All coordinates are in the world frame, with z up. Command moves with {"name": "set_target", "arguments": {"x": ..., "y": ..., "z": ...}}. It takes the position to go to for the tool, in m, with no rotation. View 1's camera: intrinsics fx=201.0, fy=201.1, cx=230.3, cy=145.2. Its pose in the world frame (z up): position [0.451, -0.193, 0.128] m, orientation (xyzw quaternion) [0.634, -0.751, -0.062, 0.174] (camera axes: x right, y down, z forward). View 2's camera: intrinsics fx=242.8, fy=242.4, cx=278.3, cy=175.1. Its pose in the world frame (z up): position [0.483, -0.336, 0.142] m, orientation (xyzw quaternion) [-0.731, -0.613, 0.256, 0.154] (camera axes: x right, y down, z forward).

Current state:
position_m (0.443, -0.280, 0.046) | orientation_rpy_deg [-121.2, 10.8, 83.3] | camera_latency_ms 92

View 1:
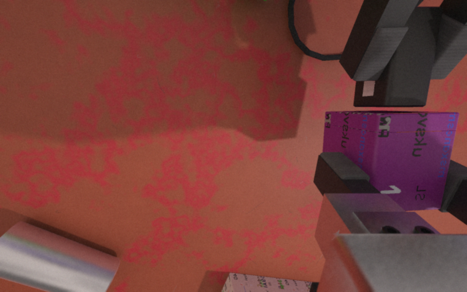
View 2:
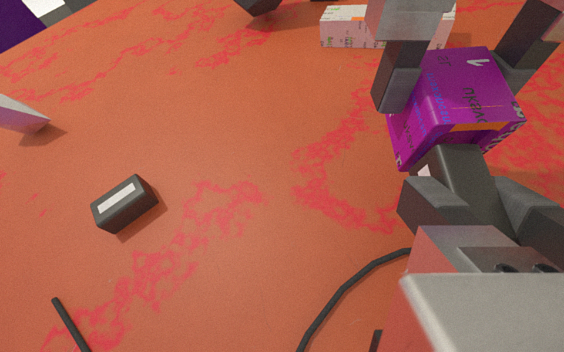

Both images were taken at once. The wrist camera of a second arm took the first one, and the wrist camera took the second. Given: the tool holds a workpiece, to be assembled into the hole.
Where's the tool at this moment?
(0.443, -0.280, 0.046)
